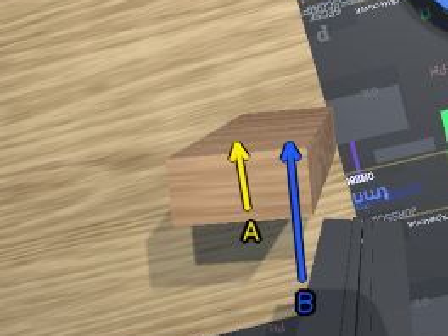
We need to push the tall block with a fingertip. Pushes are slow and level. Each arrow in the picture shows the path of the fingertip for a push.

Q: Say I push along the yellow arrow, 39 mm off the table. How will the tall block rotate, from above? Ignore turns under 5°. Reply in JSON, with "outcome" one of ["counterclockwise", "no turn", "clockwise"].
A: {"outcome": "clockwise"}
